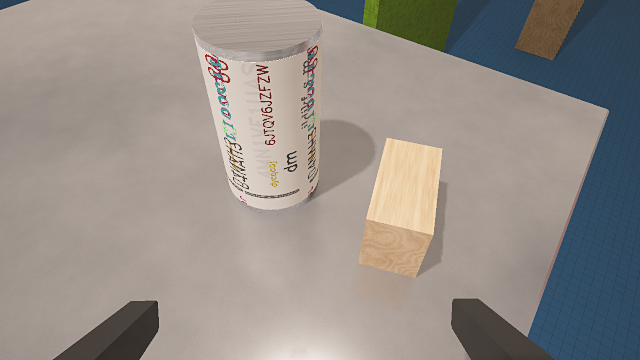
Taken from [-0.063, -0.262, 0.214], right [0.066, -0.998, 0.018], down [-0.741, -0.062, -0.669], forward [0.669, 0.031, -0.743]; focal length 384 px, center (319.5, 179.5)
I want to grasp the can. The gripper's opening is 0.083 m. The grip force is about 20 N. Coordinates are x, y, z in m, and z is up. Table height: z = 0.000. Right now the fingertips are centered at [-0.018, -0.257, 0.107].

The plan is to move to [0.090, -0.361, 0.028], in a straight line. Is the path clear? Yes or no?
No

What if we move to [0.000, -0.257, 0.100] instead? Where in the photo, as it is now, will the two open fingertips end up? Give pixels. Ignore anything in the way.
[184, 268] and [436, 267]

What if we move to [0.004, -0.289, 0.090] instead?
[284, 280] and [517, 279]

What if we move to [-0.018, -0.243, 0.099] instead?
[119, 322] and [396, 320]

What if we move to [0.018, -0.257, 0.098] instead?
[200, 227] and [428, 227]
